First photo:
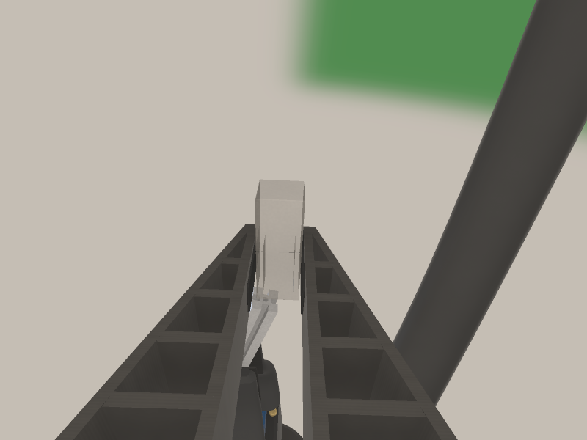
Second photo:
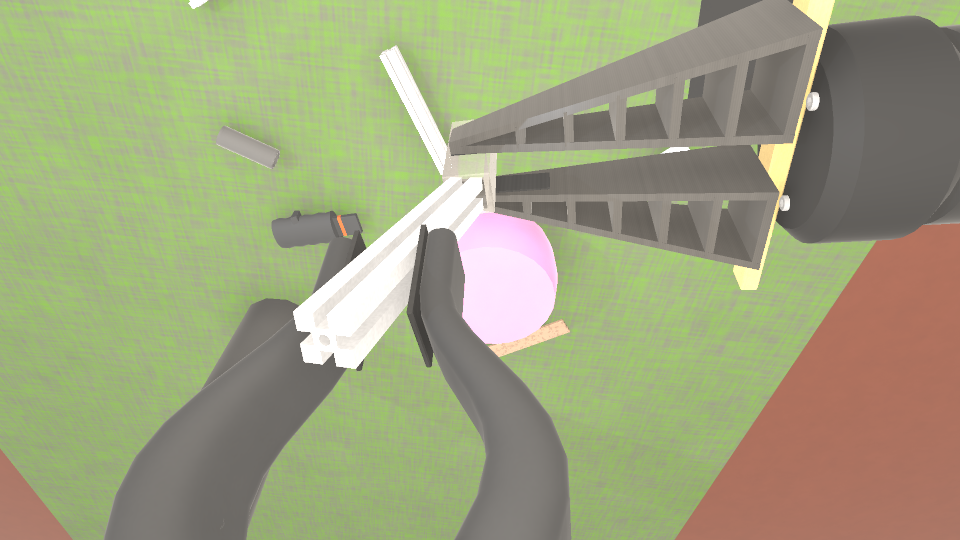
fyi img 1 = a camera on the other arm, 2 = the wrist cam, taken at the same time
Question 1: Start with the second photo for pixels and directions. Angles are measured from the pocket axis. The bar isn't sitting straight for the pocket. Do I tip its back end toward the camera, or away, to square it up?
Away
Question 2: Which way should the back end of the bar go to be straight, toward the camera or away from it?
Away from the camera, by 14°.
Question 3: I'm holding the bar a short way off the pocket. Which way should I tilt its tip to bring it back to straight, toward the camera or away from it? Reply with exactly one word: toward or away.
toward
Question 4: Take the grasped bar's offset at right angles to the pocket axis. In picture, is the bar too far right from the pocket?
No
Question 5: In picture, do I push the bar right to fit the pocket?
Yes
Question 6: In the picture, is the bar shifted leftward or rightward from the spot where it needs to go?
It's shifted leftward.
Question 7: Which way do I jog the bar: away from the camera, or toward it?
away
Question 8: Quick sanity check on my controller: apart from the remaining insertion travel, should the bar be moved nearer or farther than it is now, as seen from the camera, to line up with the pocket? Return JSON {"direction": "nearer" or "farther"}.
{"direction": "farther"}
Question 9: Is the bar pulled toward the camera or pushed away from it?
pulled
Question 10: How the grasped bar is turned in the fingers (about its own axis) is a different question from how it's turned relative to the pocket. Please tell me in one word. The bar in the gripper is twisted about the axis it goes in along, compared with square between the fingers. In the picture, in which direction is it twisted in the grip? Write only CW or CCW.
CW
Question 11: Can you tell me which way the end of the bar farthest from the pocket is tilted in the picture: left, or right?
Left
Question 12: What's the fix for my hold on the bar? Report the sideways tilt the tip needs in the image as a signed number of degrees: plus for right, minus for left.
-14°
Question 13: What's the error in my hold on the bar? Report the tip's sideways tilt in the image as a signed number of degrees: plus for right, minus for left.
14°
